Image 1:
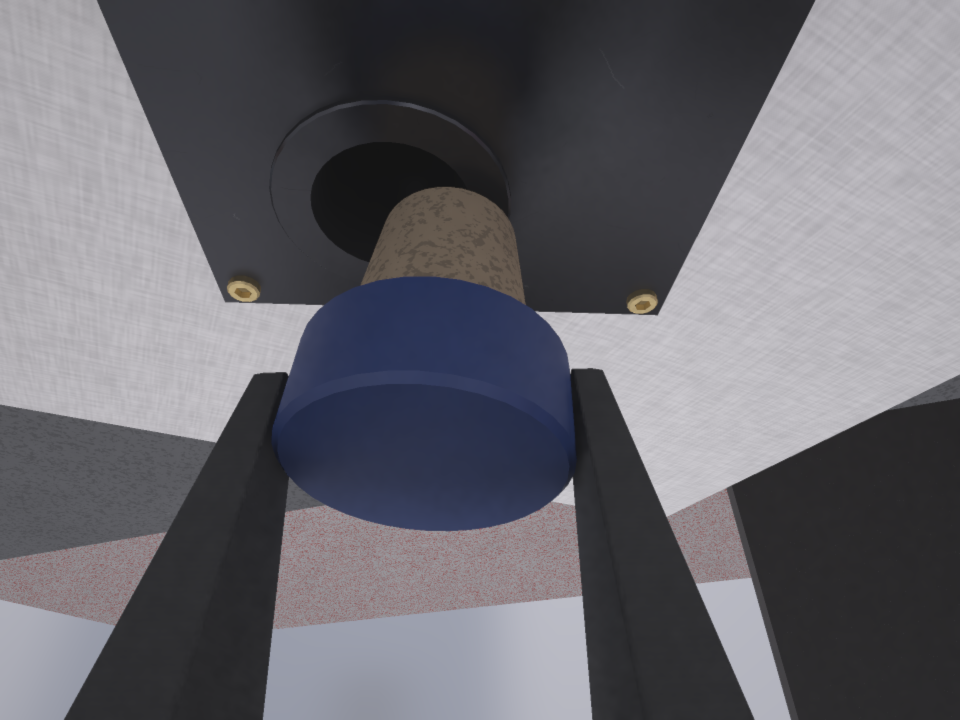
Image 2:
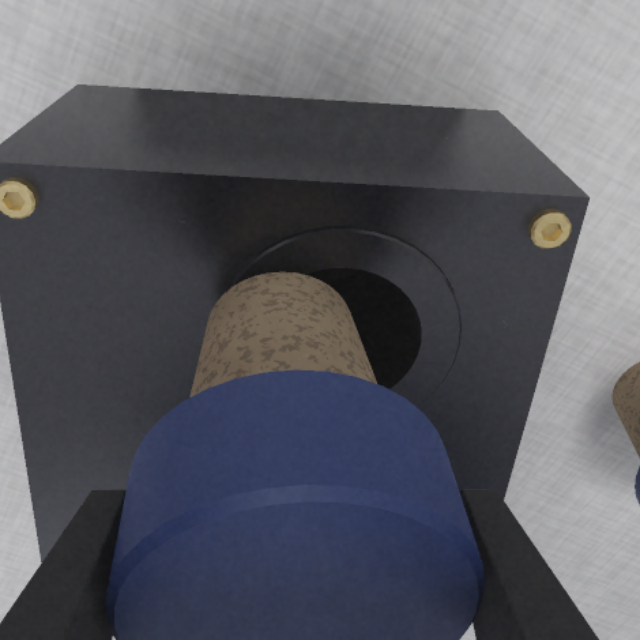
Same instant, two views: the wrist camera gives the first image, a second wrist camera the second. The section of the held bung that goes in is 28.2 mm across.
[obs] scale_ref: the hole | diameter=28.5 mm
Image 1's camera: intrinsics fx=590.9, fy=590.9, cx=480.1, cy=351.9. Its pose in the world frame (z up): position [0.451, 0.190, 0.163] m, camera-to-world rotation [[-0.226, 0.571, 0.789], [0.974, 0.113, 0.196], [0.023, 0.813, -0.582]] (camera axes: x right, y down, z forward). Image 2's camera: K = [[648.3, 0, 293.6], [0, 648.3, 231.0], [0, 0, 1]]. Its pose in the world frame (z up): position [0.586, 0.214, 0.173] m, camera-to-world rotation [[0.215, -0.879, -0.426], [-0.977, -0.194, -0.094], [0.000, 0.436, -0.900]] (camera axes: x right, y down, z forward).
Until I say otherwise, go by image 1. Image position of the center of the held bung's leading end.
(449, 244)

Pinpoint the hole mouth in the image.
(392, 211)

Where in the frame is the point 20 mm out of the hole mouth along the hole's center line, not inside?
(384, 295)

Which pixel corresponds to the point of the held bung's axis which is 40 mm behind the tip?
(428, 430)

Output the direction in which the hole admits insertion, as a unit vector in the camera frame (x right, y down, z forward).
[-0.02, -0.81, 0.58]

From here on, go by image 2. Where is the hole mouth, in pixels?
(339, 339)

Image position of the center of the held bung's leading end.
(280, 332)

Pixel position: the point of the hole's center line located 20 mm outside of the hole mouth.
(347, 420)

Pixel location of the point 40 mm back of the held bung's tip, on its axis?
(295, 562)

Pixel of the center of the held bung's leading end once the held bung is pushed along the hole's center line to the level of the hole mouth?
(280, 318)

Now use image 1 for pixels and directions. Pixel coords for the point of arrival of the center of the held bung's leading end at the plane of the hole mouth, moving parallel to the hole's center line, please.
(449, 229)

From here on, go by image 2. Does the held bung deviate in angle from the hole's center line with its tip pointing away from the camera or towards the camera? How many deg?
towards, 5°

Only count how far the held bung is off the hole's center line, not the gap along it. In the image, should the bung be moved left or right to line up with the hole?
Right

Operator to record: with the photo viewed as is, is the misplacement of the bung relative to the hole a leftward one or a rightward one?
Leftward

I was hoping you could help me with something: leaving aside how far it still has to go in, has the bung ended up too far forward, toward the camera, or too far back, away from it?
forward

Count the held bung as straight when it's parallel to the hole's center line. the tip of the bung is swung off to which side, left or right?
left

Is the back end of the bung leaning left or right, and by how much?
Right, 3°
